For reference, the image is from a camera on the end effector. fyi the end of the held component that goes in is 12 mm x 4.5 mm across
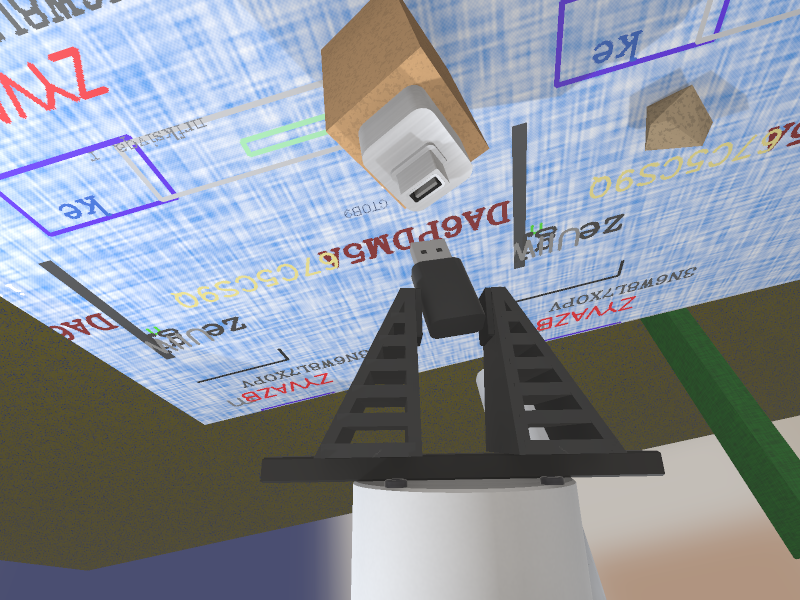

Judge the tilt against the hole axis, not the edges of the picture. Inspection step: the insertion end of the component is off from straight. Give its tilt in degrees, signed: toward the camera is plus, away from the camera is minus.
-2°
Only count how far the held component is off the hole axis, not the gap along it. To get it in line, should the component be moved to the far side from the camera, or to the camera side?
To the camera side, 2.1 mm.
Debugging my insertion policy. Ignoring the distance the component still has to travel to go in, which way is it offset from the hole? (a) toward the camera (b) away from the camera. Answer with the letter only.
b
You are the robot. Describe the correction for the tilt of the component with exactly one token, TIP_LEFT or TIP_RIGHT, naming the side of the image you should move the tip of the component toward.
TIP_RIGHT
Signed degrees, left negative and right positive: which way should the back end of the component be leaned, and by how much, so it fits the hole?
-4°
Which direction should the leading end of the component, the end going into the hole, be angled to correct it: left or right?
right
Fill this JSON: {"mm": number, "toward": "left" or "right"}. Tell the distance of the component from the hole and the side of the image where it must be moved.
{"mm": 5.0, "toward": "right"}
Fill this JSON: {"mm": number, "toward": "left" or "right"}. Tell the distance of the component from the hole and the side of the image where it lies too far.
{"mm": 5.0, "toward": "left"}
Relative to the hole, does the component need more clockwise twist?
No.
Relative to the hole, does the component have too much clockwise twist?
Yes.
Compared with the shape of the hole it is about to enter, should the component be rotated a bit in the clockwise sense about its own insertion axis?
No
